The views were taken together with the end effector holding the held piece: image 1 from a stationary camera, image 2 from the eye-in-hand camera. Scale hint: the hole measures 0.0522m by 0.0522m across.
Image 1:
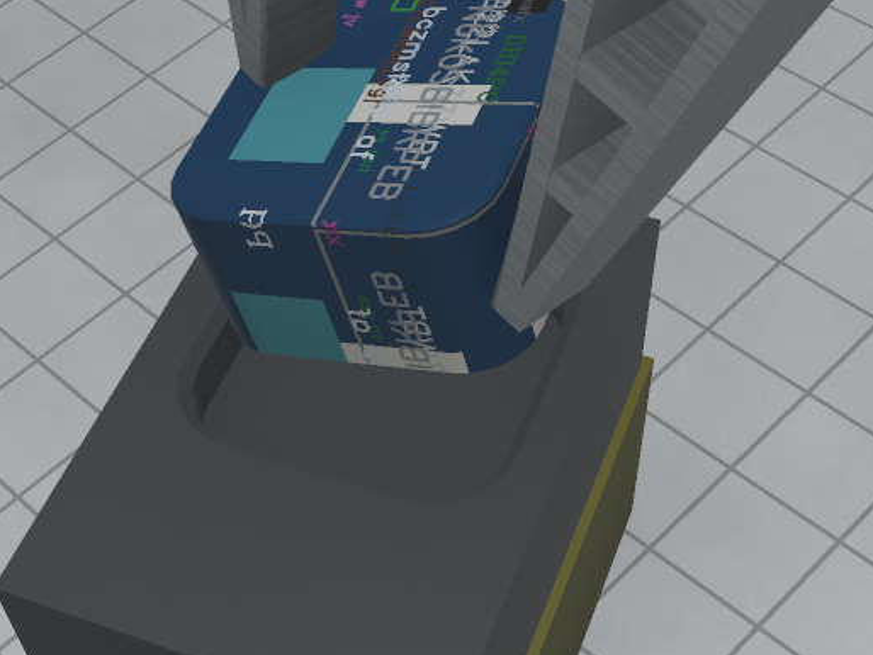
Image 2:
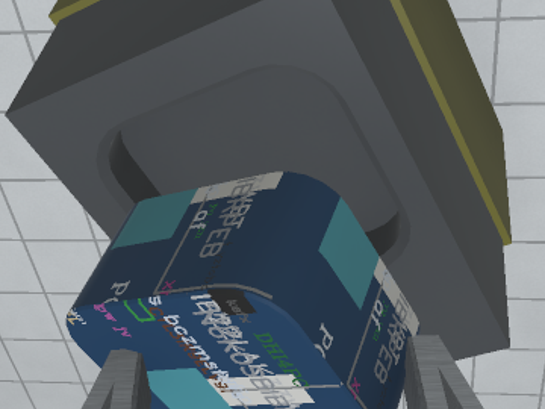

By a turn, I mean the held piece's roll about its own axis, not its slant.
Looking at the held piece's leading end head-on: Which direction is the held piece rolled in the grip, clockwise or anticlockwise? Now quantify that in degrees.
29.7° clockwise
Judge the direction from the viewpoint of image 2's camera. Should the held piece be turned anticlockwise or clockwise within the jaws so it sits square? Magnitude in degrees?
29.7° clockwise
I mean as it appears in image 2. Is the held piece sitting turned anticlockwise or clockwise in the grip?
anticlockwise
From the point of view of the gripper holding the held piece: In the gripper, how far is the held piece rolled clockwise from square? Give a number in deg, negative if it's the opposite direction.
-29.7
